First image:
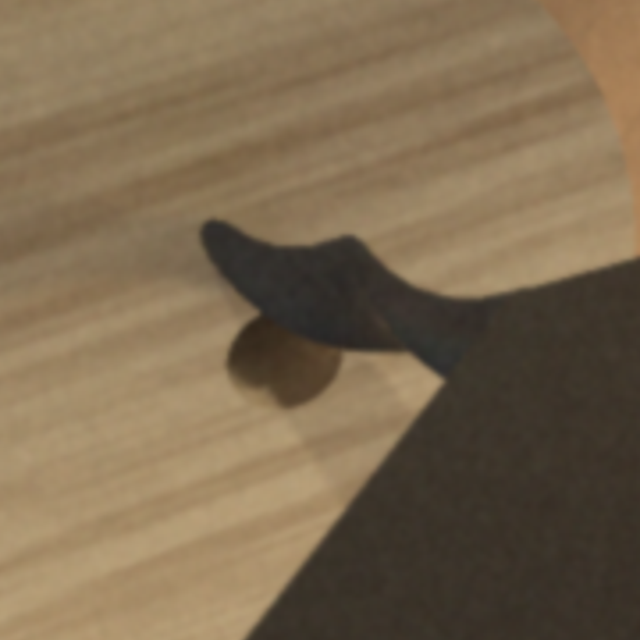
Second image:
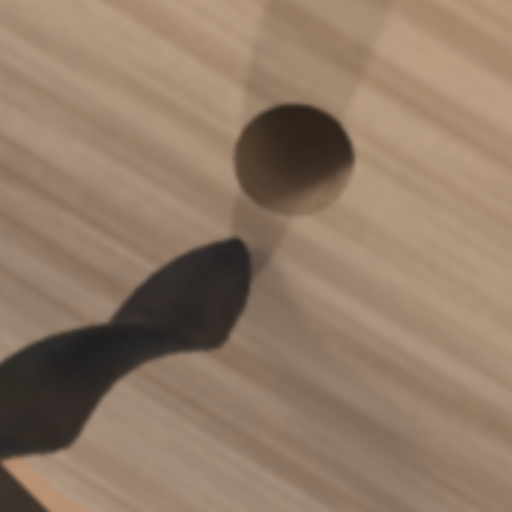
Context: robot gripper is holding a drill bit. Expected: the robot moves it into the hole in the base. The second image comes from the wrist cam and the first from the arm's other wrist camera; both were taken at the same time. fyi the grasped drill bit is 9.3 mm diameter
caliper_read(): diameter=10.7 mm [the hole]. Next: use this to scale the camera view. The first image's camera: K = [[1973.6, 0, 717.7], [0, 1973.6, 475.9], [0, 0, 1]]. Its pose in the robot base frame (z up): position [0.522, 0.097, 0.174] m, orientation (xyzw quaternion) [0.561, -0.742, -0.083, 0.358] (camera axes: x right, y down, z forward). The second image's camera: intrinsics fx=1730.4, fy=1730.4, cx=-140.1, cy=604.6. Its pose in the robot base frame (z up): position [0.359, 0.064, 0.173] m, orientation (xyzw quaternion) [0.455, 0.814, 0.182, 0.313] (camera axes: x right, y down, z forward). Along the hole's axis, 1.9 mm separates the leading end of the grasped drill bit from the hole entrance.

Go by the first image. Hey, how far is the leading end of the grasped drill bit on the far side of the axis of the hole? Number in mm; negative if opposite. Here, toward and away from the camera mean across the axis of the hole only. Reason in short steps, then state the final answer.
The first image: leading end at (237, 258), hole at (285, 358)
The second image: leading end at (231, 282), hole at (293, 161)
Let g be the gap along the axis, d the offset away from the first image's camera, and s the offset to the right in the first image
s ≈ 0.7 mm
In the first image it looks -9.3 mm out along the axis: 0.55 g + 0.84 d = -9.3
In the second image it looks 12.0 mm out along the axis: 0.4 g - 0.92 d - 0.03 s = 12.0
Solving: g = 1.8 mm, d = -12.3 mm
So: -12.3
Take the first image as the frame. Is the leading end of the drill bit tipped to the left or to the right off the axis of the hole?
Left
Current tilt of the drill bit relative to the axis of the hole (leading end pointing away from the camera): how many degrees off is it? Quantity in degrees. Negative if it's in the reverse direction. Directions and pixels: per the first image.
5
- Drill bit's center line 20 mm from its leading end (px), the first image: (374, 301)
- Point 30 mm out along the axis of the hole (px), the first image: (391, 541)
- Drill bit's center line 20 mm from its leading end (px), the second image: (105, 360)
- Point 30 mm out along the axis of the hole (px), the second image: (231, 313)
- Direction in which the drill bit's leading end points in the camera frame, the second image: [0.67, -0.45, 0.58]
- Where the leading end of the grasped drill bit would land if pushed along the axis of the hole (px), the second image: (235, 273)
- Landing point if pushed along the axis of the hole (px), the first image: (232, 248)
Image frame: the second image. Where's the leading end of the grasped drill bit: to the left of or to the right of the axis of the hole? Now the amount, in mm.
1.0 mm left
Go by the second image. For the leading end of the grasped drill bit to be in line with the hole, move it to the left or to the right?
Right
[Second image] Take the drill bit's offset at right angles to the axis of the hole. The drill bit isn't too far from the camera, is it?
Yes, it is.
